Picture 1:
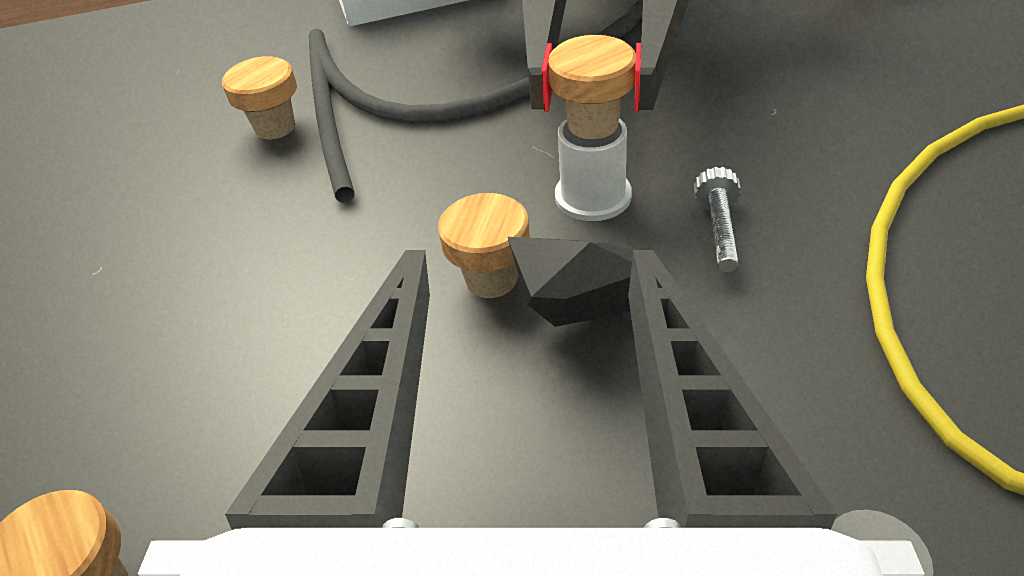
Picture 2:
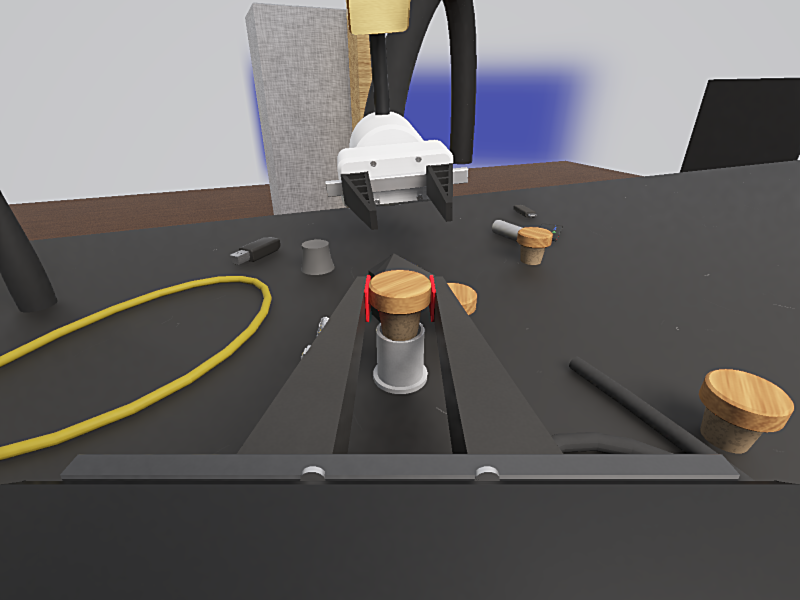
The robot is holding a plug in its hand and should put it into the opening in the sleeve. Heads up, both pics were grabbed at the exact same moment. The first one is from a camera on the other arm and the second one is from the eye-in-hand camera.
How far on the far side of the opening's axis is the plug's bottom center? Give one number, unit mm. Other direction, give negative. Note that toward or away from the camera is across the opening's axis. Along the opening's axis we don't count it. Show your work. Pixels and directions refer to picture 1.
Picture 1: bottom at (593, 124), opening at (592, 129)
Picture 2: bottom at (400, 331), opening at (400, 328)
Let g be the gap along the axis, d the offset away from picture 1's camera, and s the offset to the right in picture 1
s ≈ 0.3 mm
In picture 1 it looks 1.6 mm out along the axis: 0.83 g + 0.56 d = 1.6
In picture 2 it looks -1.2 mm out along the axis: 0.85 g - 0.52 d - 0.04 s = -1.2
Solving: g = 0.2 mm, d = 2.6 mm
So: 2.6
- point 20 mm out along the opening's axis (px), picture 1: (591, 73)
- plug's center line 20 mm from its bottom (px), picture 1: (592, 68)
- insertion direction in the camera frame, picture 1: [0.07, 0.70, 0.71]
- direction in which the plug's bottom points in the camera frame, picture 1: [0.07, 0.70, 0.71]
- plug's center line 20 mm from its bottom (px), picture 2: (400, 291)
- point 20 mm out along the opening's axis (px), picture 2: (400, 288)
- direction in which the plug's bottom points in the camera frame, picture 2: [0.00, 0.89, 0.46]
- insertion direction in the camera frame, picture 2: [0.00, 0.89, 0.46]
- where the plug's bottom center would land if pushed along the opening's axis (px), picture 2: (400, 331)
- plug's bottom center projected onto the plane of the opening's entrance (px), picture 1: (593, 125)

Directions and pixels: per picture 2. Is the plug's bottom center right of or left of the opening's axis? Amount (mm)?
left, 0.2 mm
